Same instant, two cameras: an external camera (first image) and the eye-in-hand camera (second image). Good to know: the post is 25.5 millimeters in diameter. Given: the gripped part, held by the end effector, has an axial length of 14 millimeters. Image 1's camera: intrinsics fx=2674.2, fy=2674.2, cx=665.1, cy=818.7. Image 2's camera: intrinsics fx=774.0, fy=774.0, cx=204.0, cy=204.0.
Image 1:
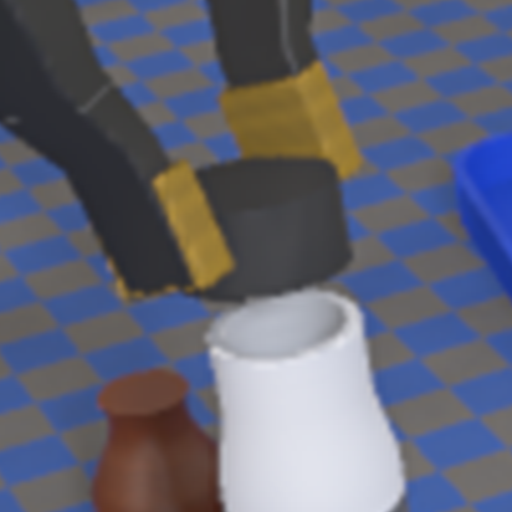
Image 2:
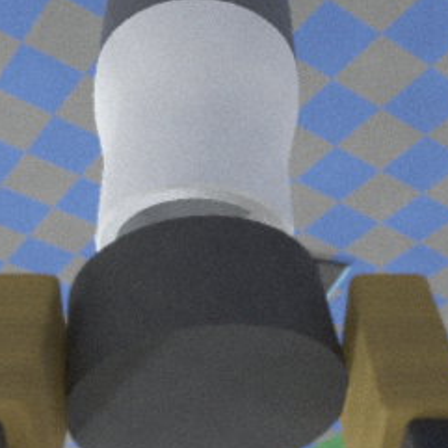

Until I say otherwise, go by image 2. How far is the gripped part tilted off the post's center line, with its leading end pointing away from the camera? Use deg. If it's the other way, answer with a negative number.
+5

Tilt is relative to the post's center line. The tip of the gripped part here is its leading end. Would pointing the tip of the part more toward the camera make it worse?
No
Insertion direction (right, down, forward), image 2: [0.00, -0.76, 0.65]

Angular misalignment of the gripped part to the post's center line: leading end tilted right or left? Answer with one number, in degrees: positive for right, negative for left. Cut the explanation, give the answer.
-6

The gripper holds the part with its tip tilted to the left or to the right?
The tip is tilted to the left.
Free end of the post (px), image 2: (195, 251)
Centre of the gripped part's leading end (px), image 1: (262, 269)
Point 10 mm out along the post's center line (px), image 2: (194, 317)
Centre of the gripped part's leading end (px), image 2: (195, 302)
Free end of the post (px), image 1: (284, 324)
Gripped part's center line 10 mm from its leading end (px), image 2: (205, 375)
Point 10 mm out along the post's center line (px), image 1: (274, 269)
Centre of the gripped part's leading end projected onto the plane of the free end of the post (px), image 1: (271, 321)
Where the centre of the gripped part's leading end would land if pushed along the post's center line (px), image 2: (196, 239)

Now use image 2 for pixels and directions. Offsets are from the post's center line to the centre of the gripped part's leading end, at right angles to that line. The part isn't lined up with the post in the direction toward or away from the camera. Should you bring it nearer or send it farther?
Farther

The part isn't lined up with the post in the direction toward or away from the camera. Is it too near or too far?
Too near
